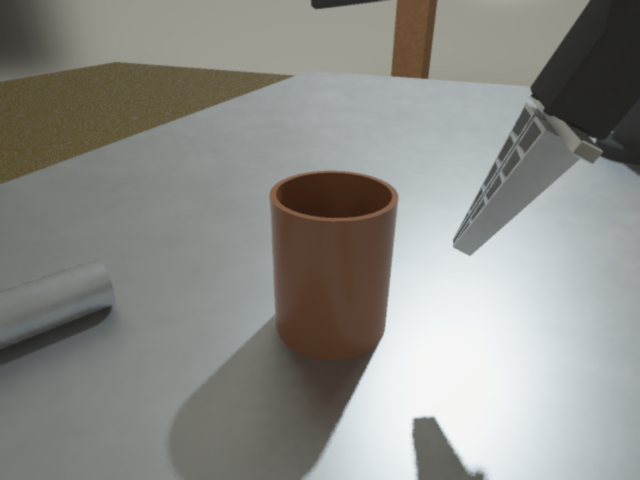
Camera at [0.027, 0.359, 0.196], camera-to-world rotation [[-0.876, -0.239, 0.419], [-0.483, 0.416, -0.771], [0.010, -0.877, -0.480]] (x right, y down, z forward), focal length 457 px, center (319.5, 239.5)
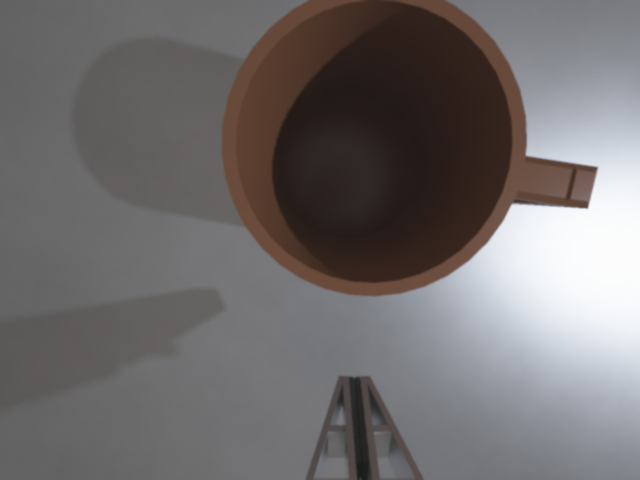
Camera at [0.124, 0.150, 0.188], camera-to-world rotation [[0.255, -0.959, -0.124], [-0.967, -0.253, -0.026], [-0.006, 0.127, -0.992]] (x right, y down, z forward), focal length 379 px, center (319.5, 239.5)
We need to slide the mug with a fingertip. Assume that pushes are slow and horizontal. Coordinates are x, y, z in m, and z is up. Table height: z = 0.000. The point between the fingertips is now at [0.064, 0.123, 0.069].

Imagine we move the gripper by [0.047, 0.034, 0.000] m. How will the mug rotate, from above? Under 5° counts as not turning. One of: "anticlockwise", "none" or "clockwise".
clockwise
